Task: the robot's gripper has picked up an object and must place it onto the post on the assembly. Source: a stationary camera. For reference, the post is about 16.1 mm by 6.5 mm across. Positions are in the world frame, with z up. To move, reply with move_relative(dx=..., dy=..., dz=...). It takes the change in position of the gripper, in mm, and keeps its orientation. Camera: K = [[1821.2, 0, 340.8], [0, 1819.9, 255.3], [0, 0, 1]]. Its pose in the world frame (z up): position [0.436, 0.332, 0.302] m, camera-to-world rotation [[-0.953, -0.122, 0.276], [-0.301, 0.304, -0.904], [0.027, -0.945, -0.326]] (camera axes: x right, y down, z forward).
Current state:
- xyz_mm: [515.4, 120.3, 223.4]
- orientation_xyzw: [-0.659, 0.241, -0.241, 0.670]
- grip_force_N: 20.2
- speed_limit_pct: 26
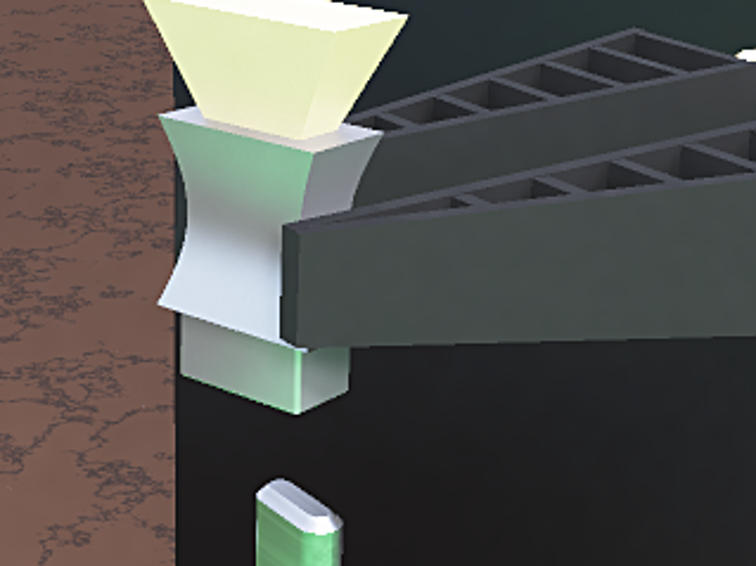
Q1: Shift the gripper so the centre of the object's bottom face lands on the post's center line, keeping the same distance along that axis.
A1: move_relative(dx=-5.5, dy=0.1, dz=0.0)
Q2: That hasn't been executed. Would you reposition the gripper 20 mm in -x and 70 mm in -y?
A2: move_relative(dx=-20.0, dy=-70.0, dz=0.0)
